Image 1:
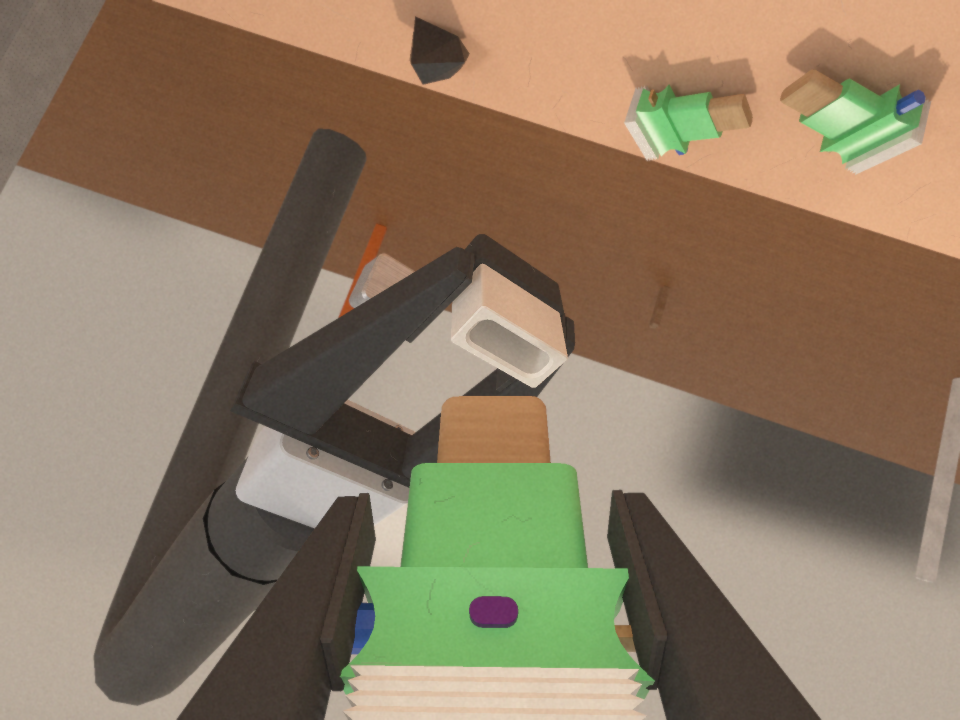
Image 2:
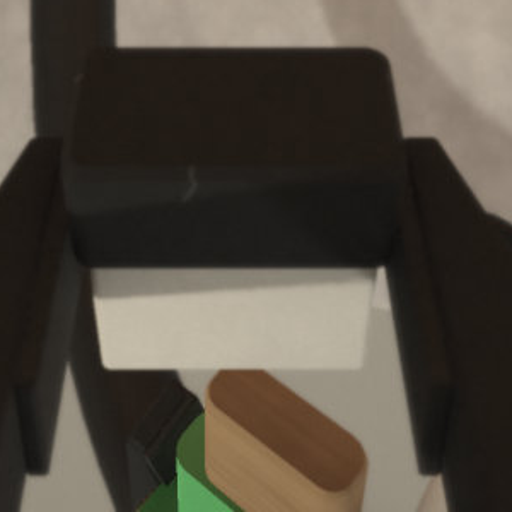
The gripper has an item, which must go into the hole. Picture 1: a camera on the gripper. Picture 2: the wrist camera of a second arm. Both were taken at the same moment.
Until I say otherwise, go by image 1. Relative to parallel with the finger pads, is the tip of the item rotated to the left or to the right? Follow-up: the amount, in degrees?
right, 1.0°

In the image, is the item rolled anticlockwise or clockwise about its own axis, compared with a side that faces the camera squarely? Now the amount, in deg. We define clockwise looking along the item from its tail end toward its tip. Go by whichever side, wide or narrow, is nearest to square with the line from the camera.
anticlockwise, 0.3°

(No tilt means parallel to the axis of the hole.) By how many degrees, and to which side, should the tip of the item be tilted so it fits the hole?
1.8° to the left

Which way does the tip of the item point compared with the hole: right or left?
Right

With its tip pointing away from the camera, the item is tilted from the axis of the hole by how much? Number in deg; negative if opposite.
-3.1

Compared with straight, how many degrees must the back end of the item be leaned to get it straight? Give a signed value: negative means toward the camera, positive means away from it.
-3.1°

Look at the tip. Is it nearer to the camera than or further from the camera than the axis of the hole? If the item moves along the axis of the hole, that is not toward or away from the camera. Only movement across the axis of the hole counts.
nearer

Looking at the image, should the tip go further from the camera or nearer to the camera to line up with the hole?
further

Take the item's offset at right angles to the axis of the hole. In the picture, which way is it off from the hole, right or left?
left

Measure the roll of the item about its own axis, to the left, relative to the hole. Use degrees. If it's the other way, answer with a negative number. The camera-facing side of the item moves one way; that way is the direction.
38.6

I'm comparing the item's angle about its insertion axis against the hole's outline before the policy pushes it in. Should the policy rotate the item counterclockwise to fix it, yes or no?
No.

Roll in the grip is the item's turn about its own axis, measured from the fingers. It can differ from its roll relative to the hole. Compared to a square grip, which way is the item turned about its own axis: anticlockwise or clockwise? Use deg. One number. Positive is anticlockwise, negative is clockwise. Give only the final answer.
0.0
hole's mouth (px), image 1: (510, 350)
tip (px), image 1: (493, 408)
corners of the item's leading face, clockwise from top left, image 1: (443, 396), (544, 396), (542, 420), (445, 420)
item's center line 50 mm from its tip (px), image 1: (493, 609)
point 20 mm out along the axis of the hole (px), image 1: (514, 399)
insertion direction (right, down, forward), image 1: [-0.01, -0.66, 0.75]
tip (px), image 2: (284, 421)
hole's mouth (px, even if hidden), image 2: (233, 311)
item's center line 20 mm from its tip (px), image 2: (279, 496)
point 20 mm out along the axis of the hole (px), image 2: (233, 394)
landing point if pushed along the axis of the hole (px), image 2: (290, 309)
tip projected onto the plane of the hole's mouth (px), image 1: (490, 337)

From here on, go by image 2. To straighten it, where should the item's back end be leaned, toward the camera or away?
It should be leaned away from the camera.

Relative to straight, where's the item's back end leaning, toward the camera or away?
It's leaning toward the camera.
